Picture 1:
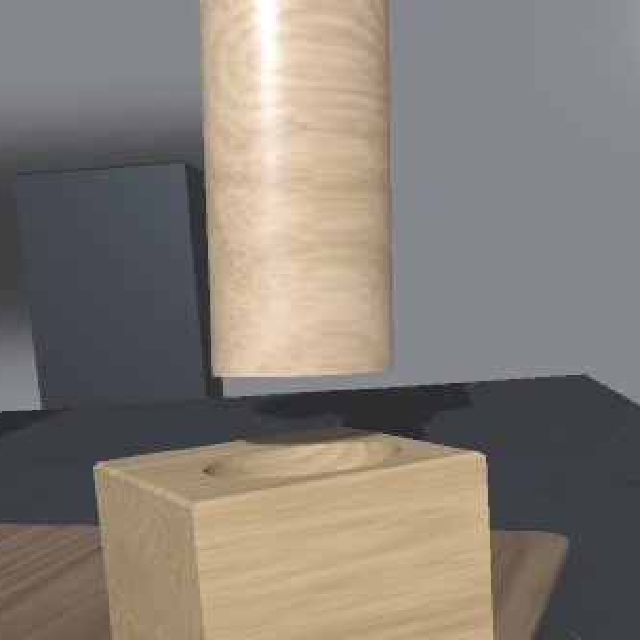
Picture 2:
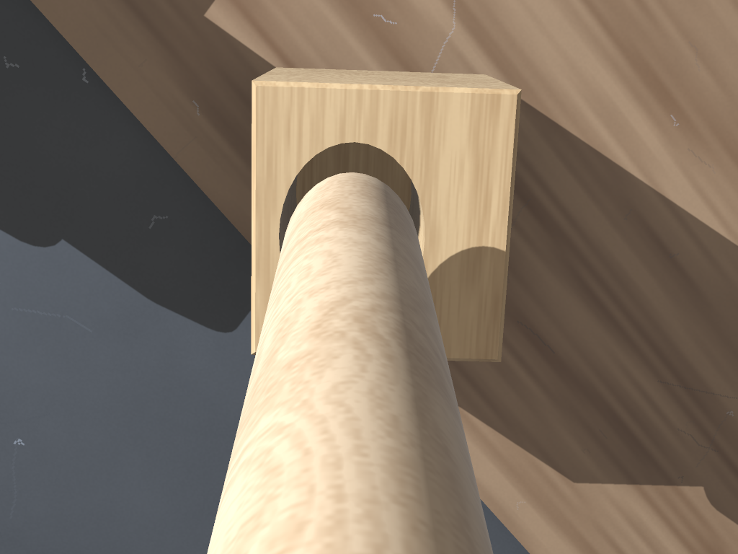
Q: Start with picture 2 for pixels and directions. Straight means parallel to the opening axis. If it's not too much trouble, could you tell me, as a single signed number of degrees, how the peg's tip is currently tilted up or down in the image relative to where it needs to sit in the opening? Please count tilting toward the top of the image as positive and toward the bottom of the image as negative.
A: +3°
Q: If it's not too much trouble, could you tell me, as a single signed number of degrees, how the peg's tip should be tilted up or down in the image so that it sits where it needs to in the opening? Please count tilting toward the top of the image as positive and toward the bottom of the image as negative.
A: -3°
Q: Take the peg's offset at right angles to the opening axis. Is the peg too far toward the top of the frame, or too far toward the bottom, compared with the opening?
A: Too far toward the bottom
